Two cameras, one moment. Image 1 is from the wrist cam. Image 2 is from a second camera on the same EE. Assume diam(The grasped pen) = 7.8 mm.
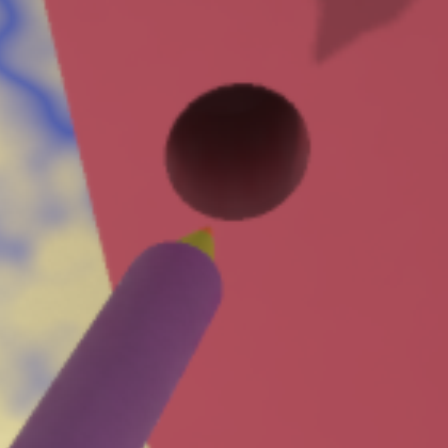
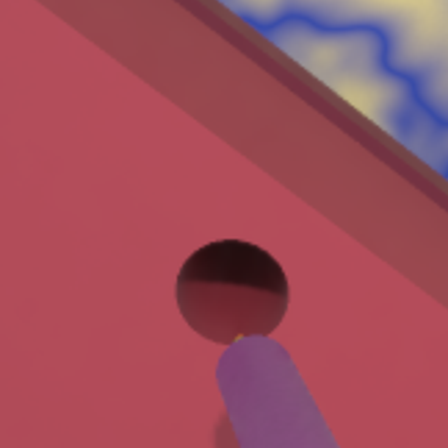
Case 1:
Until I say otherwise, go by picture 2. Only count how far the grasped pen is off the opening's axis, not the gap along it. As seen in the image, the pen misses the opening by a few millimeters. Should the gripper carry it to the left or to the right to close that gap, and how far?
To the left, 2 mm

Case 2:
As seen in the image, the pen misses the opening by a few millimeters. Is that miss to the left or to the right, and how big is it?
To the right, 2 mm

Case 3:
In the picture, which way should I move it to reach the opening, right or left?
left

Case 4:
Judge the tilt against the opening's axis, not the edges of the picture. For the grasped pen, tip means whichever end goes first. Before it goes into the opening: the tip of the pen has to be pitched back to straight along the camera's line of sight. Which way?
Toward the lens

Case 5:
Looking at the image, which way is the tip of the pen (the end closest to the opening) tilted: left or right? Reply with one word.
left

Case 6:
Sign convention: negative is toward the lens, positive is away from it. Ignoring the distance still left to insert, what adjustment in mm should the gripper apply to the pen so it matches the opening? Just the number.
3

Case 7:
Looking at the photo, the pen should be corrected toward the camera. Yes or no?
No

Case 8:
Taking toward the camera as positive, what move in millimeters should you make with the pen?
-3 mm
